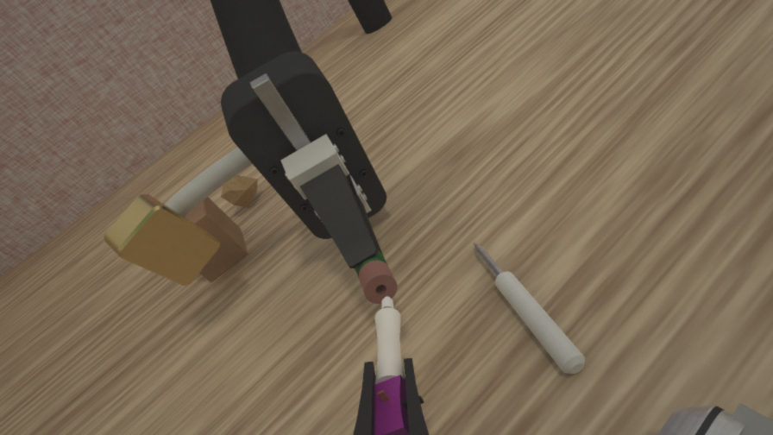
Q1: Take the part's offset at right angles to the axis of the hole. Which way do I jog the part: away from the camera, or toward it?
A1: away

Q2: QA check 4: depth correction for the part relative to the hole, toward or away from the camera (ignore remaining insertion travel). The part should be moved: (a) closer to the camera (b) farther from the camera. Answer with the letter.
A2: b

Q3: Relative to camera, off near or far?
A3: Near

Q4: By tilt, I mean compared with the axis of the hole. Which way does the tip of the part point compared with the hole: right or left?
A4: Right

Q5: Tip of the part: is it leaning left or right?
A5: Right.

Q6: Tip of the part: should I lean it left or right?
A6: Left.
